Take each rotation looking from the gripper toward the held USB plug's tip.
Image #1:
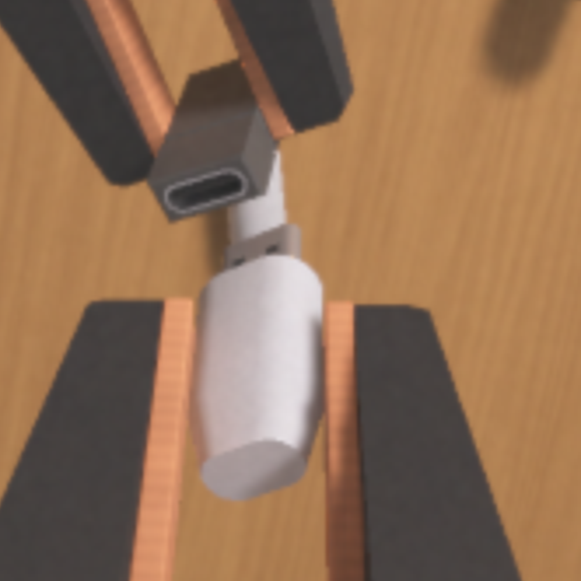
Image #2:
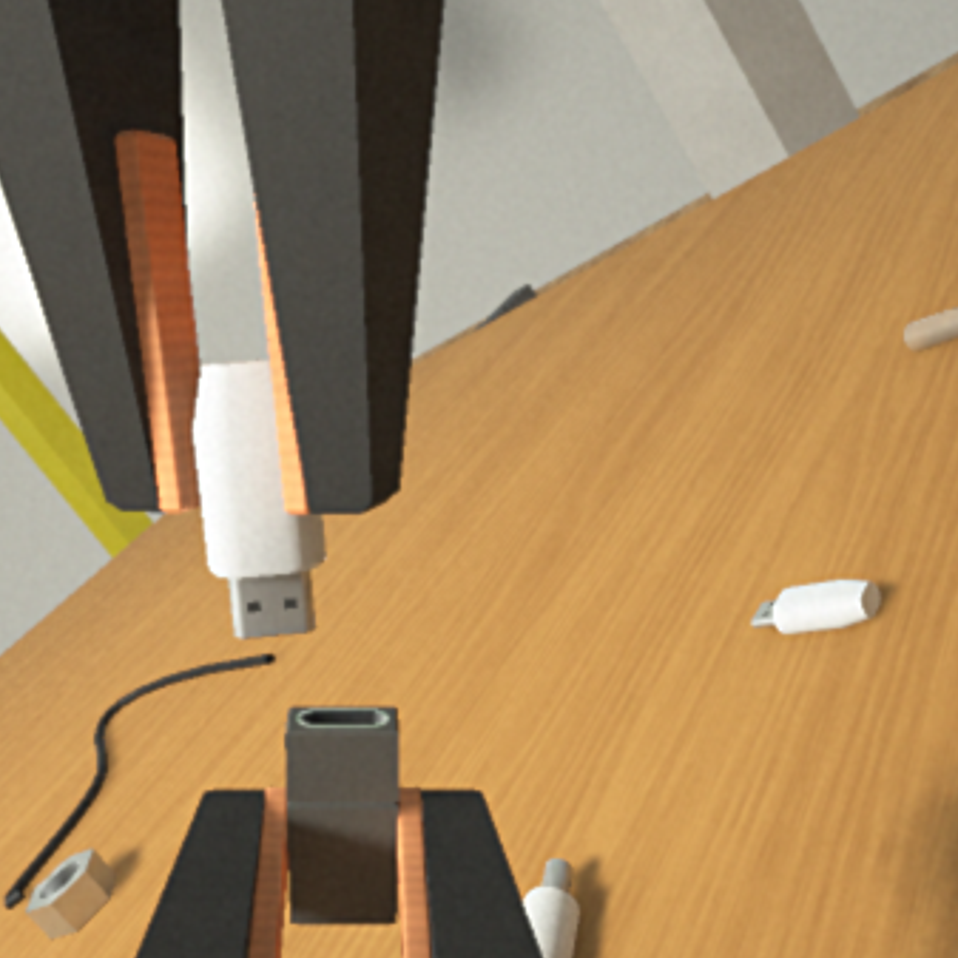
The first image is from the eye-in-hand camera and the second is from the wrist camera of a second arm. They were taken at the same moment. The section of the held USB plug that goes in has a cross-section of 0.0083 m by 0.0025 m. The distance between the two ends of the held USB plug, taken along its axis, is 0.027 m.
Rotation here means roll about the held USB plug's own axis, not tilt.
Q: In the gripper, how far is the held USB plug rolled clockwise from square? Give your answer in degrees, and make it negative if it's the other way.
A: -29

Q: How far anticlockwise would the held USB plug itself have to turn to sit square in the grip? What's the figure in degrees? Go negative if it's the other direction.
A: -29
